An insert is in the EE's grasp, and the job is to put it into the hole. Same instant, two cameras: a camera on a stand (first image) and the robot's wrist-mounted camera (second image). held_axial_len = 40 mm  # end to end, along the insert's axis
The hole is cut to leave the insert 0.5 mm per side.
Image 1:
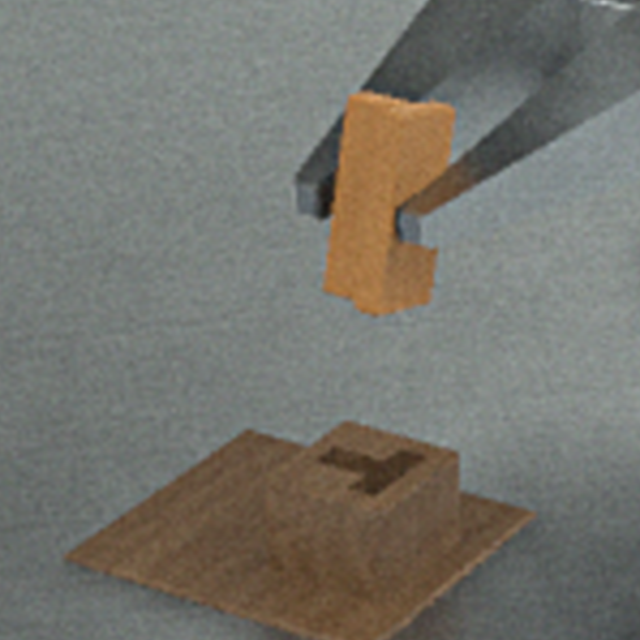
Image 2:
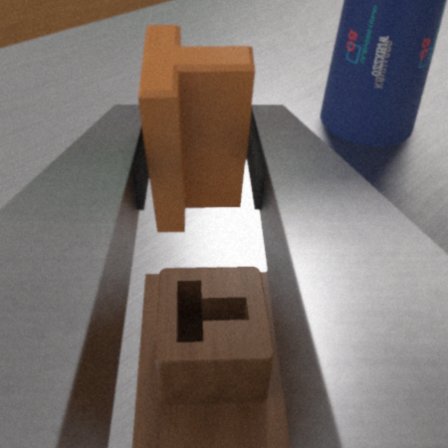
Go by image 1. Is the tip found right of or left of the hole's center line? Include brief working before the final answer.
Tip at (367, 301), hole at (363, 464)
Gap along the axis ≈ 37.1 mm
Pushed straight in, it lands at (371, 472)
Its miss has a component of 8.3 px right
Scale that way ≈ 5.05 px/mm
Offset = 8.3 / 5.05 = 1.6 mm
Answer: right
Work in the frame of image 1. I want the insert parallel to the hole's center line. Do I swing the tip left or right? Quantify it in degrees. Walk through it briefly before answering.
Tip at (367, 301)
30 mm back along its center line: (387, 150)
If it were straight, that would be at (364, 159)
The difference has a component of 22.9 px right
At about 5.17 px/mm, that's 22.9 / 5.17 = 4.4 mm
Its top leans asin(4.4 / 30) = 8° that way, so its tip points left
Answer: right, 8°
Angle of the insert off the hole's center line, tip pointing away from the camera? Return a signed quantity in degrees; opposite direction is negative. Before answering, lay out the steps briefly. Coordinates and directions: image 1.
If it were straight, the insert would be seen about 65° from end-on
It's seen about 76° from end-on
Its top leans 76 - 65 = 11° away from the camera, so its tip points toward the camera
Answer: -11
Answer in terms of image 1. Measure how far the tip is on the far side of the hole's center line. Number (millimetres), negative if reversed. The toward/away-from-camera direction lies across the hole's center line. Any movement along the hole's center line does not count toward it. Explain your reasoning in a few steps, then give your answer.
Image 1: tip at (367, 301), hole at (363, 464)
Image 2: tip at (199, 198), hole at (212, 309)
Let g be the gap along the axis, d the offset away from image 1's camera, and s the offset to the right in image 1
s ≈ 1.6 mm
In image 1 it looks 31.2 mm out along the axis: 0.88 g + 0.47 d = 31.2
In image 2 it looks 22.8 mm out along the axis: 0.58 g - 0.63 d - 0.52 s = 22.8
Solving: g = 37.2 mm, d = -3.3 mm
Answer: -3.3
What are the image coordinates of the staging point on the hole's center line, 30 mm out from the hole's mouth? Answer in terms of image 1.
(360, 327)
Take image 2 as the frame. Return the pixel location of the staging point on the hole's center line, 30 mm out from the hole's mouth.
(214, 227)
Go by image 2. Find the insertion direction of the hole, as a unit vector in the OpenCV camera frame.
[0.00, 0.82, 0.57]
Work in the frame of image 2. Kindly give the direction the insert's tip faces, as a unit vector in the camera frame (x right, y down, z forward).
[0.01, 0.66, 0.75]
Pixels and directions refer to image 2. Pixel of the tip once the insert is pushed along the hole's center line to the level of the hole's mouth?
(199, 303)
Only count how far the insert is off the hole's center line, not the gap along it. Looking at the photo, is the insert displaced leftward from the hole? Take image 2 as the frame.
Yes
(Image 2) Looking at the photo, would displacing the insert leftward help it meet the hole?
No
